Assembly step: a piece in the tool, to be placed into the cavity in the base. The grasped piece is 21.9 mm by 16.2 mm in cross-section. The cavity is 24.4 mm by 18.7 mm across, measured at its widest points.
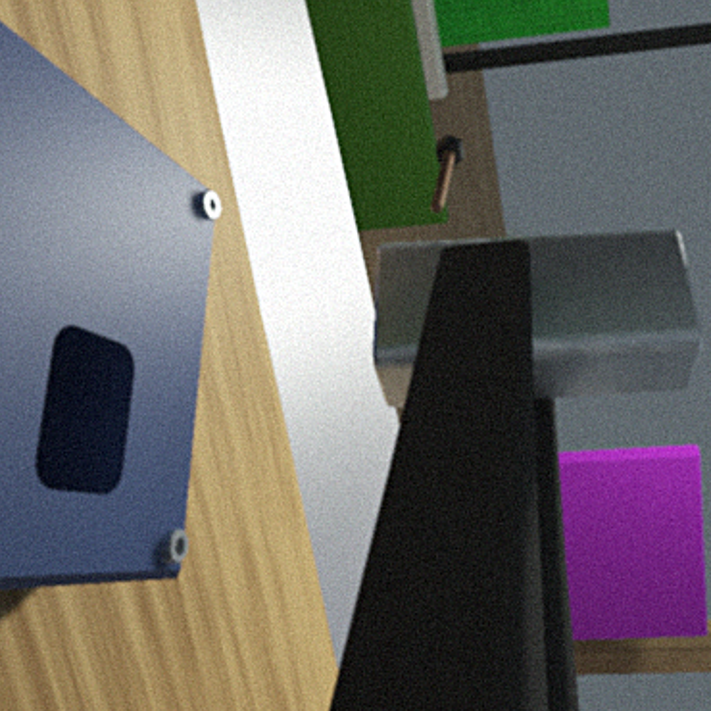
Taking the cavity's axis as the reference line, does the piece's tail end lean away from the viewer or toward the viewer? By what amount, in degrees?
Away, 10°
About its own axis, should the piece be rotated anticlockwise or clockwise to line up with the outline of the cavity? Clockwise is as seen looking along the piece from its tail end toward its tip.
Anticlockwise
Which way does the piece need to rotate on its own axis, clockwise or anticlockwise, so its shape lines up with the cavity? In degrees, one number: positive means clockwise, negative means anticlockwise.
-16
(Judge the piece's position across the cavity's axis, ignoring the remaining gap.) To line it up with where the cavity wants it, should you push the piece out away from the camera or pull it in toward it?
Pull in
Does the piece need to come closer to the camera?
Yes.
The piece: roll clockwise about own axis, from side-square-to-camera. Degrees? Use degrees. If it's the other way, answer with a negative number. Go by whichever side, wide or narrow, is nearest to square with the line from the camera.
33
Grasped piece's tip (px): (382, 325)
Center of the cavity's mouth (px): (89, 411)
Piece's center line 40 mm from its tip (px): (643, 311)
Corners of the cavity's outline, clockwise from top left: (56, 317), (137, 349), (119, 496), (30, 487)
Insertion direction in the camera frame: [-0.99, 0.08, 0.12]
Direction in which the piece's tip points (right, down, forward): [-1.00, 0.05, -0.06]
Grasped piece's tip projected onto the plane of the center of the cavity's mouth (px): (101, 347)
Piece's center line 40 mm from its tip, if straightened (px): (648, 305)
